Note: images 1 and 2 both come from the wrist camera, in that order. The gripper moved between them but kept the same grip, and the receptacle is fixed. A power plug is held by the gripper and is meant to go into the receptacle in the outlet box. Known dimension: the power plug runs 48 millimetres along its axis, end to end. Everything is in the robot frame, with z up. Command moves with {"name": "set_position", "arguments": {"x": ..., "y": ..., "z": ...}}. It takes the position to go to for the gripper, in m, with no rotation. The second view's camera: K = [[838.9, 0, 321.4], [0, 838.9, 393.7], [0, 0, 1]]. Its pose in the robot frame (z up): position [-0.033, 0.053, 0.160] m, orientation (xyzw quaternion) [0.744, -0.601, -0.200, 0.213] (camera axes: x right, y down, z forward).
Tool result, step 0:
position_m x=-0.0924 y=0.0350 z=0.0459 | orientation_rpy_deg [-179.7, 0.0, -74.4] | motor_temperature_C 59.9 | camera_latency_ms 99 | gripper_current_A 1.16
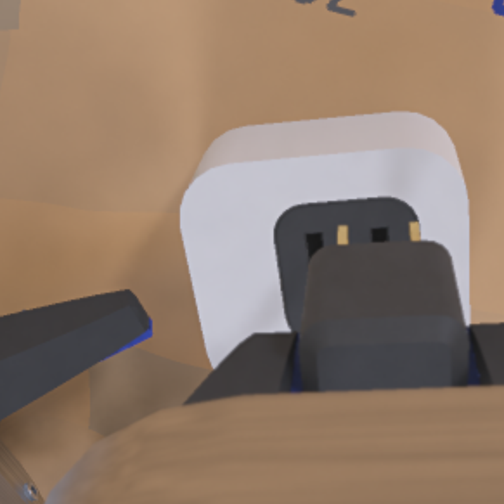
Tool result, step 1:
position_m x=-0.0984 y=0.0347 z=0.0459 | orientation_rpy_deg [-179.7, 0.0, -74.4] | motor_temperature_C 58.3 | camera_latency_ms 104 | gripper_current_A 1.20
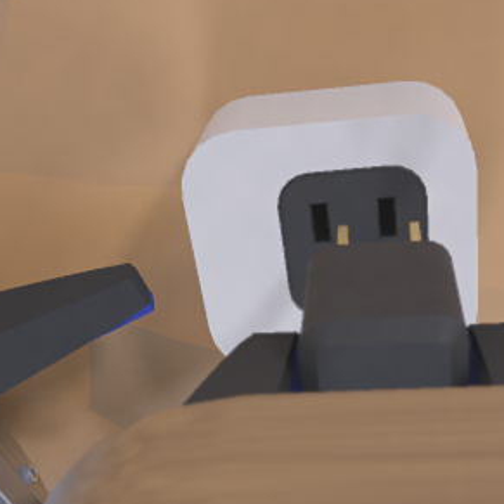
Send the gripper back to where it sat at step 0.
{"name": "set_position", "arguments": {"x": -0.0924, "y": 0.0350, "z": 0.0459}}

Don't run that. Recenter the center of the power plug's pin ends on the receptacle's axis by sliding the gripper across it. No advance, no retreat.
{"name": "set_position", "arguments": {"x": -0.0998, "y": 0.0390, "z": 0.0459}}
